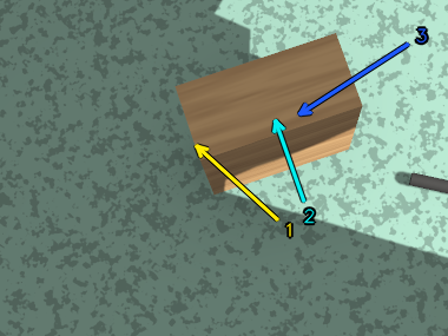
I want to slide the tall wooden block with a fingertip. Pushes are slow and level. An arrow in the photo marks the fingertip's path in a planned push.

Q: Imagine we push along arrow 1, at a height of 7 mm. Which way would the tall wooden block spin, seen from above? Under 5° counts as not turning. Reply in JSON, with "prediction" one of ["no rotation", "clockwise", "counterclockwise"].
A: {"prediction": "clockwise"}
